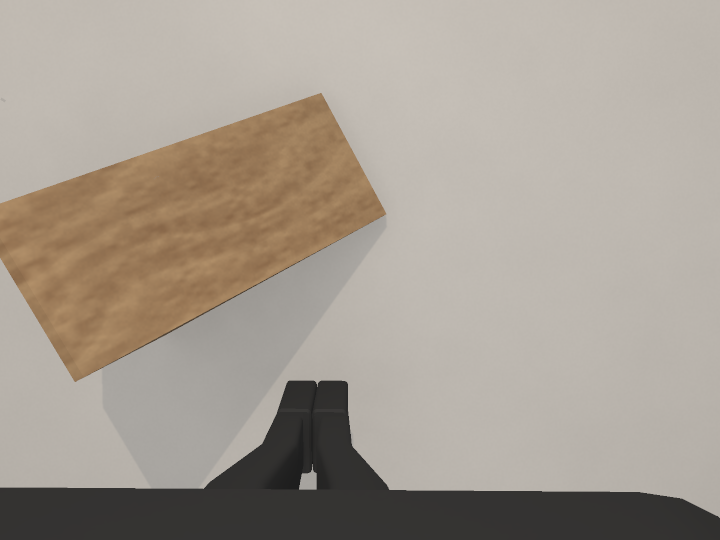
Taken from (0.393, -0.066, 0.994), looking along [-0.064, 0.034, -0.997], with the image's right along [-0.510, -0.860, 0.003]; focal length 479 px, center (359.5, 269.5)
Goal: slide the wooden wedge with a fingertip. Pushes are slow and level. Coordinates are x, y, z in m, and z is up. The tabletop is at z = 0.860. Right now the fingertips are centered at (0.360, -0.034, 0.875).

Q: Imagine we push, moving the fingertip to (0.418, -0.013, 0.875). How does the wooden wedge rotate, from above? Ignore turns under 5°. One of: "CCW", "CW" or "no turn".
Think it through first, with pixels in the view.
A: The push goes from (317, 409) to (125, 256).
In the view, it goes mostly left.
The center of mass is at (191, 235).
The push's line passes below the center of mass.
Pushing left, below the center of mass, turns it clockwise.
Answer: CW
